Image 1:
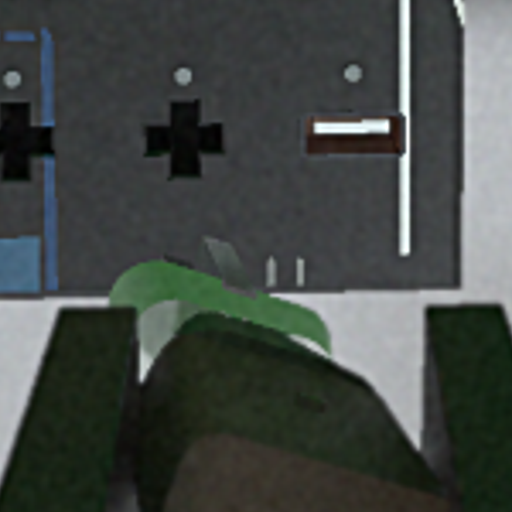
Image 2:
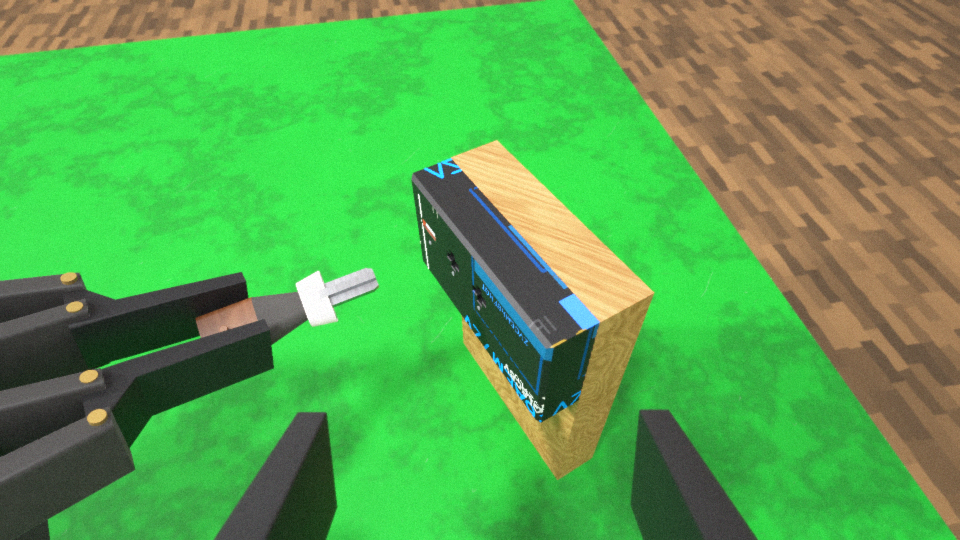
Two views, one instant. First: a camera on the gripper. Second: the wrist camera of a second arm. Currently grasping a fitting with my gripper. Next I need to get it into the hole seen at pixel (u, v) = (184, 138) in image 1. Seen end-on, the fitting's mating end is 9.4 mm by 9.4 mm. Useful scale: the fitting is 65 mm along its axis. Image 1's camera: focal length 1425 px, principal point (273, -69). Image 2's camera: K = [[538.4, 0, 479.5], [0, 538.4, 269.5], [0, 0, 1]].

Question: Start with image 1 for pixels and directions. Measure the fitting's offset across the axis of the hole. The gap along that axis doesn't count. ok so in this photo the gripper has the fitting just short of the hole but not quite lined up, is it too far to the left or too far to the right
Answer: too far to the right
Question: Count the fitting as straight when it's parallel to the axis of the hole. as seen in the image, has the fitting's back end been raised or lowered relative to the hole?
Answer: it's been raised.
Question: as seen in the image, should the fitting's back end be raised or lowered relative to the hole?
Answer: it should be lowered.
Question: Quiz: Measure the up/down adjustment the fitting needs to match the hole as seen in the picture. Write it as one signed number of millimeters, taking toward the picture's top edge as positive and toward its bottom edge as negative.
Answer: +7 mm
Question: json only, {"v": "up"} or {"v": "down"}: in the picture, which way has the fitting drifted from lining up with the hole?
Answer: {"v": "down"}
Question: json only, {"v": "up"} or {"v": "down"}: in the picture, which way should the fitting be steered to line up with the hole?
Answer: {"v": "up"}
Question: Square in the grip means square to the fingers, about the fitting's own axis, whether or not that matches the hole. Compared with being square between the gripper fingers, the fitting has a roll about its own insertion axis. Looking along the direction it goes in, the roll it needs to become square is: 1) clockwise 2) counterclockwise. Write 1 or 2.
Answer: 2
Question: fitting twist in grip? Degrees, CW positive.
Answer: +20.1°
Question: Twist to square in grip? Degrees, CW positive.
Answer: -20.1°
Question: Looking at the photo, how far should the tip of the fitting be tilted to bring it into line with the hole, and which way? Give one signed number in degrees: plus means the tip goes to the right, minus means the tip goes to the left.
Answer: 6.5°
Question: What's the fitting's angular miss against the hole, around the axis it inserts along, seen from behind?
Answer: 20.5 degrees clockwise
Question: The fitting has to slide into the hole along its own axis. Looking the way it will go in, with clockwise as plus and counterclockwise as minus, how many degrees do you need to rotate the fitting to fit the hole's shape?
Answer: -20.5°
